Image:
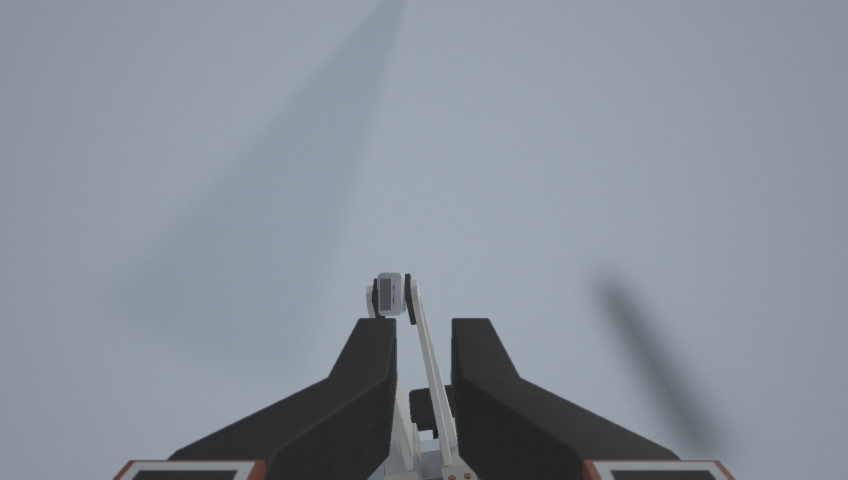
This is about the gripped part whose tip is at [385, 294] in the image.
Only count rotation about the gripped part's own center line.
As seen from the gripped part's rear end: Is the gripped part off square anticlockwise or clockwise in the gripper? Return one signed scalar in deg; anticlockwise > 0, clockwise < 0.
7
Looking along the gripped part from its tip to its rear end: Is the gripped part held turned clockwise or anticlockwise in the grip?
Clockwise
